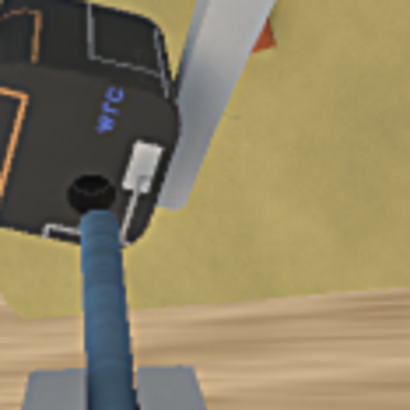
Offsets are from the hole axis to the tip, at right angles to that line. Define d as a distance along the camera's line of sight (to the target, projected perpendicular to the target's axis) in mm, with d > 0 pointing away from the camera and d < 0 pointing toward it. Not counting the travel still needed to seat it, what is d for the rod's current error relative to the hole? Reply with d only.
-1.5
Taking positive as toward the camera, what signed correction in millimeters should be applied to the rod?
-1.5 mm
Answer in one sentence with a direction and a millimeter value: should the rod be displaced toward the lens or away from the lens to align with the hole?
It should be displaced 1.5 mm away from the lens.
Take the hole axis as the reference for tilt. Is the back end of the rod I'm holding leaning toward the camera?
No.
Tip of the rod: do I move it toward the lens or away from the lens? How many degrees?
Away from the lens, 2°
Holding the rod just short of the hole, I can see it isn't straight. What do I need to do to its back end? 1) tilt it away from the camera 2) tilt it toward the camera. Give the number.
2
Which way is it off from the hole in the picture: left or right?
Right
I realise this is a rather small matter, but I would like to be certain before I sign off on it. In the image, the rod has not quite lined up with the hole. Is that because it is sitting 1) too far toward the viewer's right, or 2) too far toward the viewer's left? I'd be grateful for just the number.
1
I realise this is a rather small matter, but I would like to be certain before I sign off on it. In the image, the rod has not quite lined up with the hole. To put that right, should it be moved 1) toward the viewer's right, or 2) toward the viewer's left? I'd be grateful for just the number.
2
